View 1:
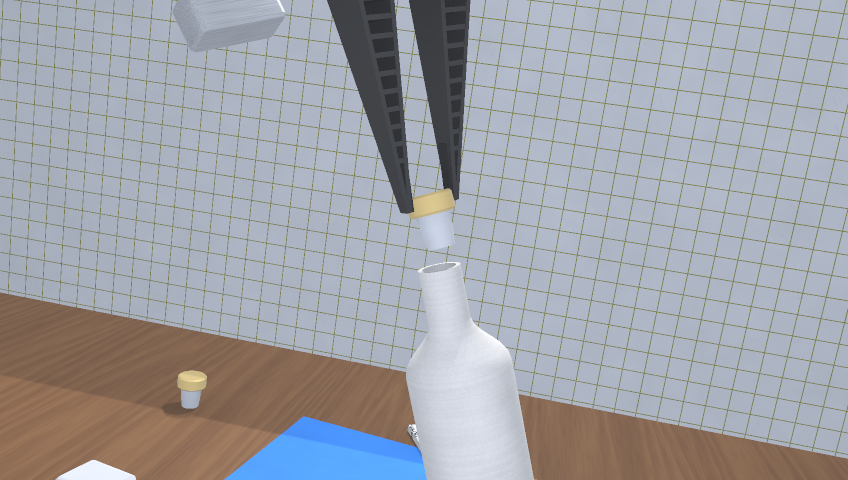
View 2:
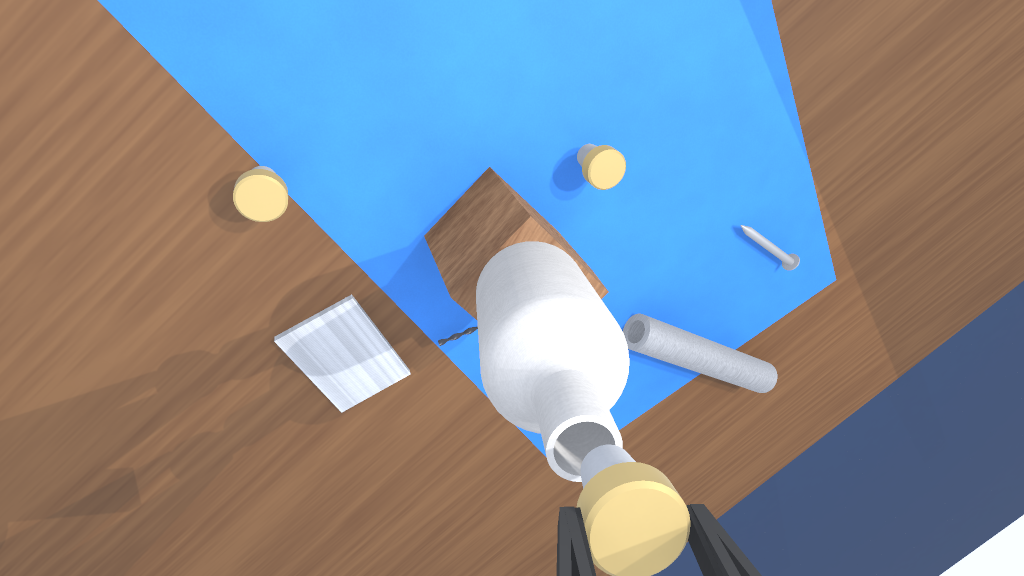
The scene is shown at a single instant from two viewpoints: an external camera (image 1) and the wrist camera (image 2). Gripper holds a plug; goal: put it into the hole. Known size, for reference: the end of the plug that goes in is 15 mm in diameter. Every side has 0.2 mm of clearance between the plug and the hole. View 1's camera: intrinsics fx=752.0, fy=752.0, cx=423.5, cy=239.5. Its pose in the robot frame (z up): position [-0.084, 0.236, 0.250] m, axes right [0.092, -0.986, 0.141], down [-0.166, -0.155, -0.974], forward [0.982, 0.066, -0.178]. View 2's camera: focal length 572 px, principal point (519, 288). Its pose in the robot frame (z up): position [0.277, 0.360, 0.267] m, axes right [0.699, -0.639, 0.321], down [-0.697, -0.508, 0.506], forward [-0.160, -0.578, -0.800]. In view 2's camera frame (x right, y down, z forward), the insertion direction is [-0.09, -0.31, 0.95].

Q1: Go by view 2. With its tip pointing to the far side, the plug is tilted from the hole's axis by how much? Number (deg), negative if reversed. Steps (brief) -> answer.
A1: If it were straight, the plug would be seen about 38° from end-on
It's seen about 32° from end-on
Its rear end leans 38 - 32 = 6° to the near side, so its tip points to the far side
Final answer: 6
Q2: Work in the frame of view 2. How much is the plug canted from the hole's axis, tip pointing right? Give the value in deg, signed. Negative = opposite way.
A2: -3
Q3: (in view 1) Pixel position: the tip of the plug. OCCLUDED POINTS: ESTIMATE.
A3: (441, 247)
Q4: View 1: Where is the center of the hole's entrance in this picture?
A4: (439, 267)
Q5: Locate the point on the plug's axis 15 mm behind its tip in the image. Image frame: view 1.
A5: (433, 214)
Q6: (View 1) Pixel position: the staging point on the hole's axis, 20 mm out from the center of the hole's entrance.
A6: (430, 222)
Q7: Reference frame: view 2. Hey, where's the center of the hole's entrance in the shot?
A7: (584, 449)
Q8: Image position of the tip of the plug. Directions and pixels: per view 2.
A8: (606, 469)
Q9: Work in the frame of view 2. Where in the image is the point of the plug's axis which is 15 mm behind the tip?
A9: (625, 506)
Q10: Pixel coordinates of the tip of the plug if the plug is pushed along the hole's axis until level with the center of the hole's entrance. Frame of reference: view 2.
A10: (598, 448)
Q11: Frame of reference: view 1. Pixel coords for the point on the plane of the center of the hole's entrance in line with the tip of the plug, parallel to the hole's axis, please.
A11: (445, 265)
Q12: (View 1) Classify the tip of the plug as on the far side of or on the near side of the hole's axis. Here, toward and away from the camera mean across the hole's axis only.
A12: far side
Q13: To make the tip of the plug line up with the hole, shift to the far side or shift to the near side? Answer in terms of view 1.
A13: near side
